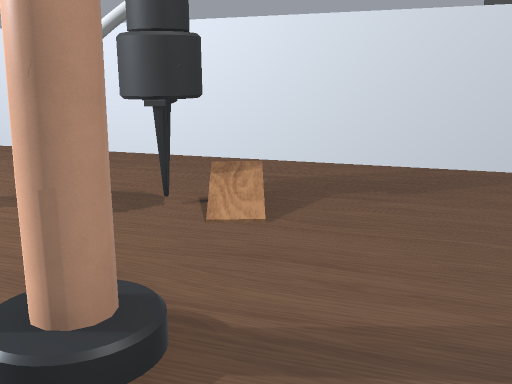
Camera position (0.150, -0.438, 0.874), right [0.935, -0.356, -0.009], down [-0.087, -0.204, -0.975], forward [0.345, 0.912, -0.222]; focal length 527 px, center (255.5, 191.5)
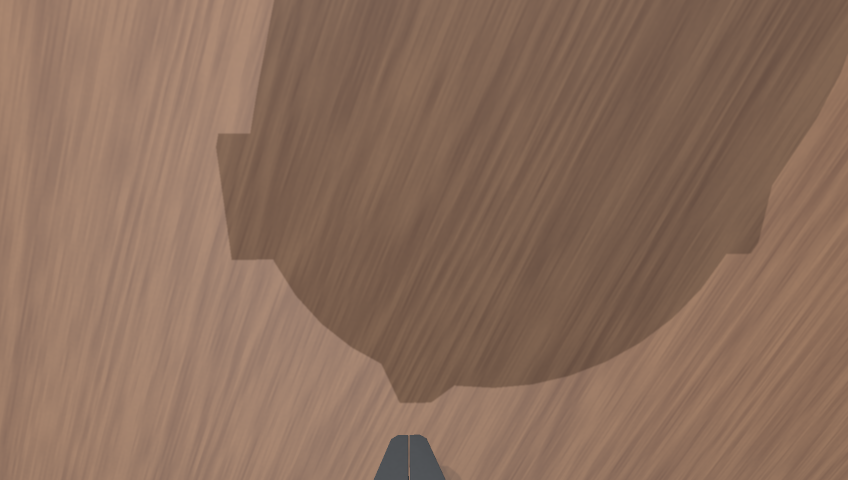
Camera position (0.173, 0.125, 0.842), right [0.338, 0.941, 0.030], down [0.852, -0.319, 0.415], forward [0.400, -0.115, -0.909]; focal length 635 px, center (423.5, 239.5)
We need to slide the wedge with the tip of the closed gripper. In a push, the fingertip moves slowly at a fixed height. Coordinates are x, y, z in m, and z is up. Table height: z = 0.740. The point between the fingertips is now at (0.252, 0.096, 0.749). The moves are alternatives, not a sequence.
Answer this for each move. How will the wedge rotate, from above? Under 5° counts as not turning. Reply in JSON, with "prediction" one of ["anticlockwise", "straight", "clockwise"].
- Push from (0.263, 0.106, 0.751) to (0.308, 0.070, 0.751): {"prediction": "straight"}
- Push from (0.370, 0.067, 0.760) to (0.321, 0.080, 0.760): {"prediction": "anticlockwise"}
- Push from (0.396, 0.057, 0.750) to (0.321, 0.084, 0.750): {"prediction": "anticlockwise"}
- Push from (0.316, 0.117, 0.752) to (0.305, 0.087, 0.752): {"prediction": "anticlockwise"}
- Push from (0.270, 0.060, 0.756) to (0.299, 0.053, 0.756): {"prediction": "anticlockwise"}
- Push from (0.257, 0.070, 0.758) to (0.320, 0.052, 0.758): {"prediction": "anticlockwise"}
